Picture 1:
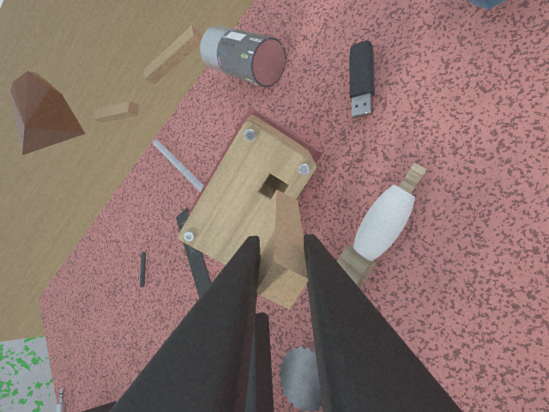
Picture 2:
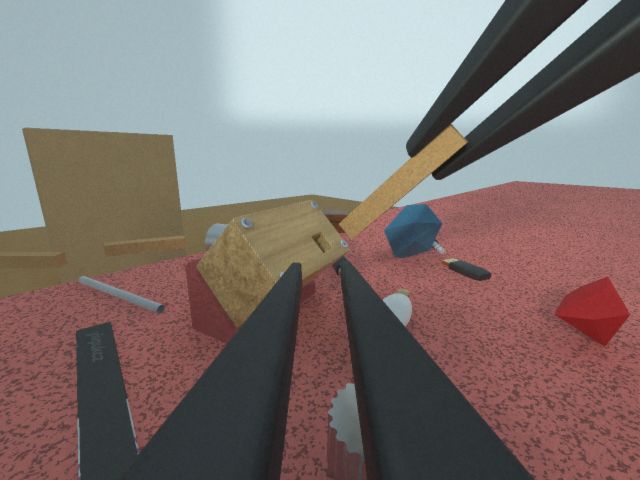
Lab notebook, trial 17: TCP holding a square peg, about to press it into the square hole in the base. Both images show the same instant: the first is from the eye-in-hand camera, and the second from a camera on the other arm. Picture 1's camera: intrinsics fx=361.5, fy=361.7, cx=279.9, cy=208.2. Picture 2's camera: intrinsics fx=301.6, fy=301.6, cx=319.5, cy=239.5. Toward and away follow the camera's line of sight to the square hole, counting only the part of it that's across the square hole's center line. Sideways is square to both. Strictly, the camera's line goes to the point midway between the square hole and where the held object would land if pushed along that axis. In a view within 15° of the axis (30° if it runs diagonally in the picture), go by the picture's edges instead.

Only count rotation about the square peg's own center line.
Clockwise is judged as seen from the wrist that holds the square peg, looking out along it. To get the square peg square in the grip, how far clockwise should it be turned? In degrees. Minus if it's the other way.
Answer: -30.6

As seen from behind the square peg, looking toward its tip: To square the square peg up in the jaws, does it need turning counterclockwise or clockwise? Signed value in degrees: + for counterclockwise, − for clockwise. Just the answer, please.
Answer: 30.6
